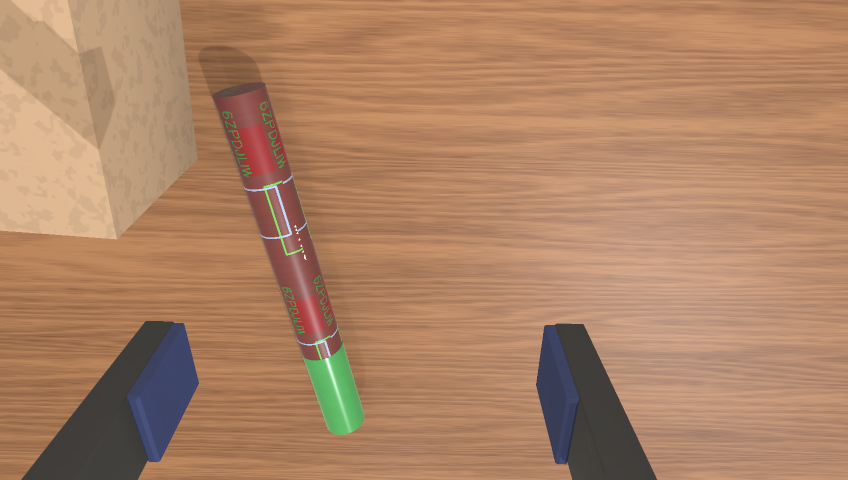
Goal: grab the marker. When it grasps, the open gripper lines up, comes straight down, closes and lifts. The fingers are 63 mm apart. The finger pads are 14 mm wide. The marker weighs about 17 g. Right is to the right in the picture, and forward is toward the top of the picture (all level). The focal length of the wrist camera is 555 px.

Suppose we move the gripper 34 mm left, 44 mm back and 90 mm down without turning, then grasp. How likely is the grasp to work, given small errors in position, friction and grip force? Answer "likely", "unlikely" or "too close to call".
too close to call
